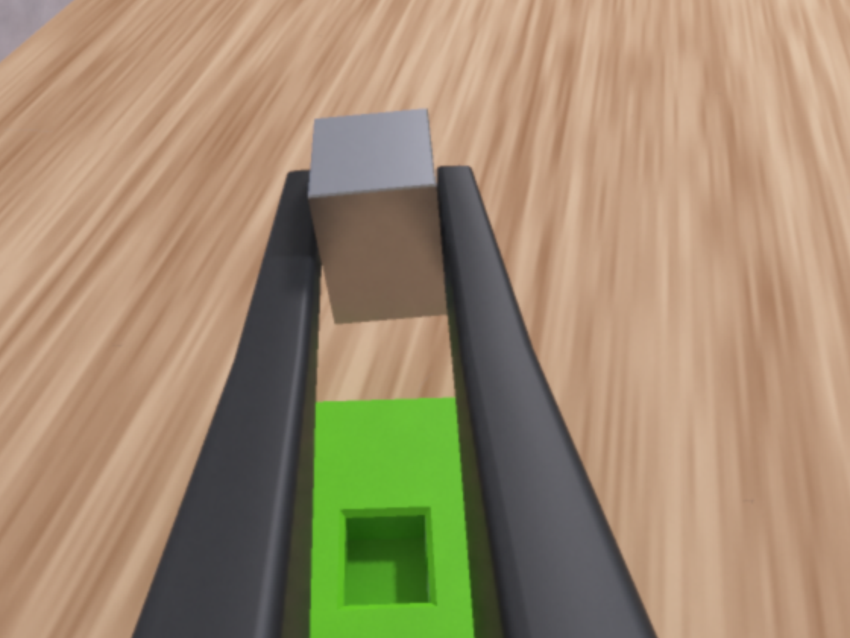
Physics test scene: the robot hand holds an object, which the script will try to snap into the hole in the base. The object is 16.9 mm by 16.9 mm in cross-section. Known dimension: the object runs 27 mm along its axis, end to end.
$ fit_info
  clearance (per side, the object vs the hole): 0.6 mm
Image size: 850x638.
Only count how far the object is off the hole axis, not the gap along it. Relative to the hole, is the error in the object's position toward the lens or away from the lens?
Away from the lens
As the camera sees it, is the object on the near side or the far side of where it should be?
the far side
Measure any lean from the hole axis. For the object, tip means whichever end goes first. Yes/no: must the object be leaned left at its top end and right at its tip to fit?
no
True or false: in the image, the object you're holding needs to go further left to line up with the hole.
True
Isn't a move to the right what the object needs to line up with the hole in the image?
No
